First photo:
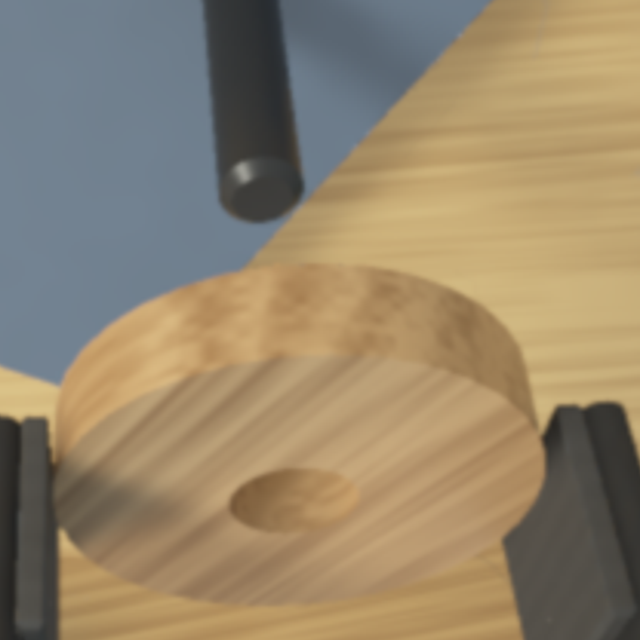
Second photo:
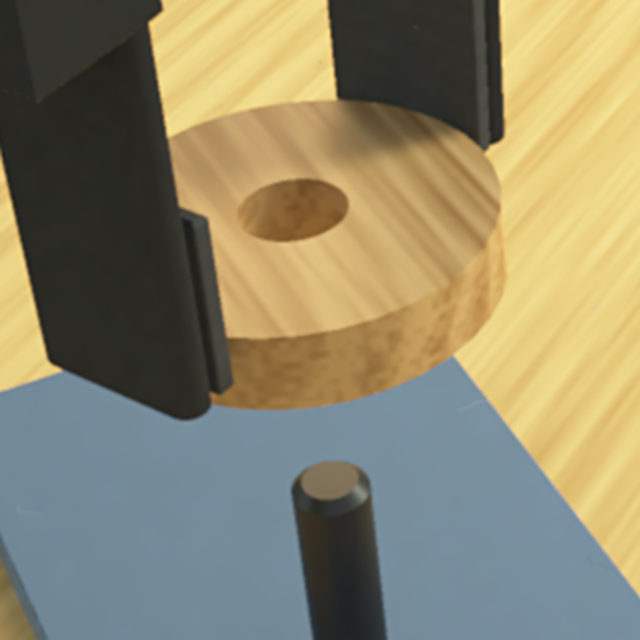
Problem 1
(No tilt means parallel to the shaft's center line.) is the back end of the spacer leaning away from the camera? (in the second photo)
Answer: yes
